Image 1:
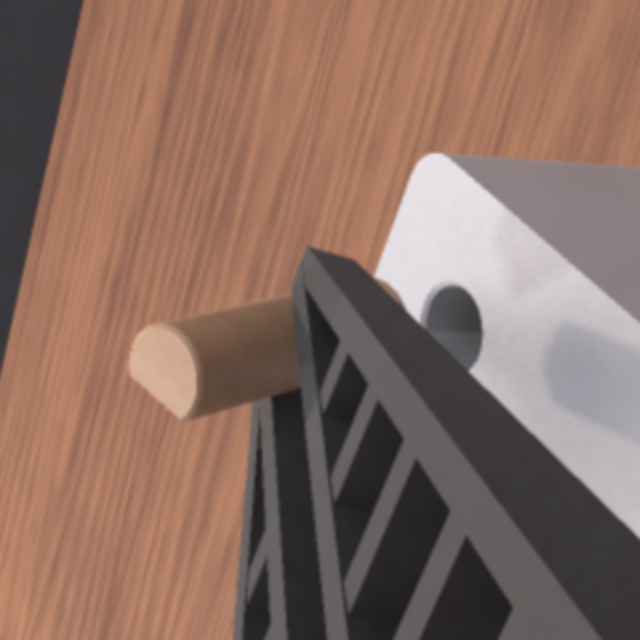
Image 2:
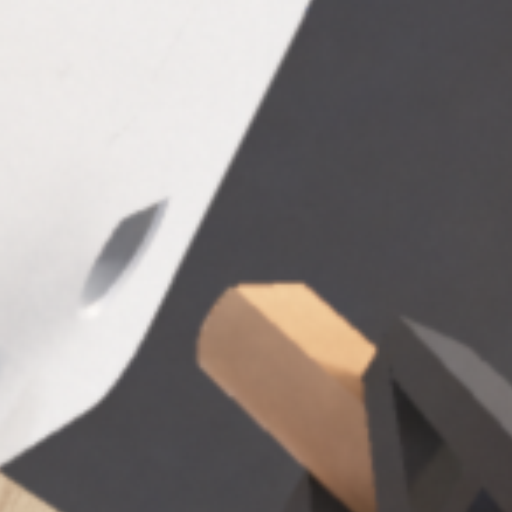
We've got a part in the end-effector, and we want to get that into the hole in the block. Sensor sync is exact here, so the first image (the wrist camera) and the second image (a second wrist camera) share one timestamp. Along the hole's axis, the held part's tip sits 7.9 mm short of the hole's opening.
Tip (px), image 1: (375, 319)
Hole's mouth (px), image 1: (450, 330)
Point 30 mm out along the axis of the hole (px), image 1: (180, 331)
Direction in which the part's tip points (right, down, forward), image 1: [0.68, -0.01, 0.73]
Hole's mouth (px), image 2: (125, 250)
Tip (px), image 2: (246, 314)
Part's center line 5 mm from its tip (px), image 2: (303, 366)
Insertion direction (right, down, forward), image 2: [-0.83, -0.48, 0.28]
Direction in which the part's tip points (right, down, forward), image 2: [-0.64, -0.52, 0.56]
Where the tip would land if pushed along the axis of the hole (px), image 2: (136, 245)
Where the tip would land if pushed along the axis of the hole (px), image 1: (440, 319)
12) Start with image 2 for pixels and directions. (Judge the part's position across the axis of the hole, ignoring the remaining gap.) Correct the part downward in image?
Yes
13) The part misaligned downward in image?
No
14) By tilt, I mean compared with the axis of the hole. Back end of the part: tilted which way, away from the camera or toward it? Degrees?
Toward the camera, 17°
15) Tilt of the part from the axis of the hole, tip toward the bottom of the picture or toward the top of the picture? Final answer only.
Up
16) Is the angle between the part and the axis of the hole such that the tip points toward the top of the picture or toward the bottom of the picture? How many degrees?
Up, 9°
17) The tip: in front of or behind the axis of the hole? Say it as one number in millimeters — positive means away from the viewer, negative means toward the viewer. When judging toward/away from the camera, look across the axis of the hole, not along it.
1.6
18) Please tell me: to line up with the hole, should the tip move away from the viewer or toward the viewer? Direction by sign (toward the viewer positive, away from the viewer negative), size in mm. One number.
1.6
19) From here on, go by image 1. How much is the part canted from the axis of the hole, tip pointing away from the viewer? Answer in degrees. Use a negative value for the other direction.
17
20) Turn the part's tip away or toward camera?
toward
